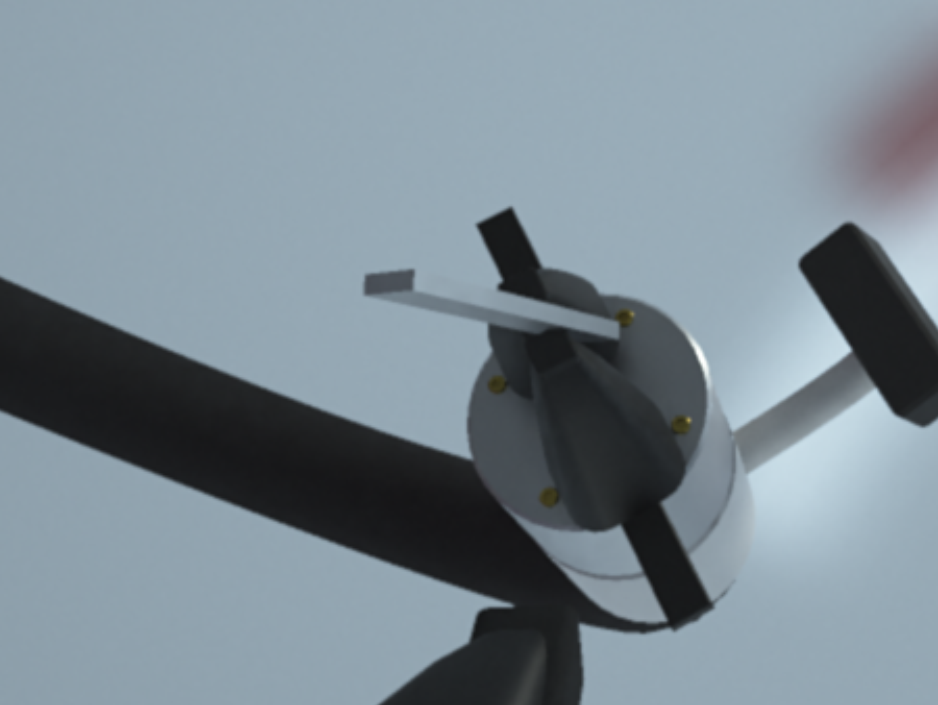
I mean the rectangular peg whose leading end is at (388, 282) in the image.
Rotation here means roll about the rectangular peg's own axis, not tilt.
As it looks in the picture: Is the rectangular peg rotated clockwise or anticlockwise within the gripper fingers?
clockwise
